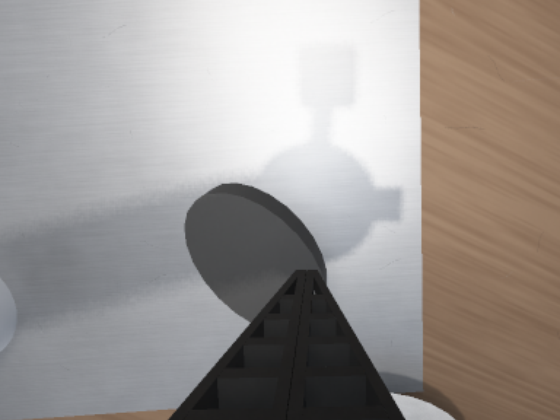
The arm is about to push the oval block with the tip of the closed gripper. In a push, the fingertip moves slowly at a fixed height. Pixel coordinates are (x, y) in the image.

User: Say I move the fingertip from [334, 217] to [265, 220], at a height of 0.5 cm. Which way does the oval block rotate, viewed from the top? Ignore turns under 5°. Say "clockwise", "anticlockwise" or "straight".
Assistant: anticlockwise
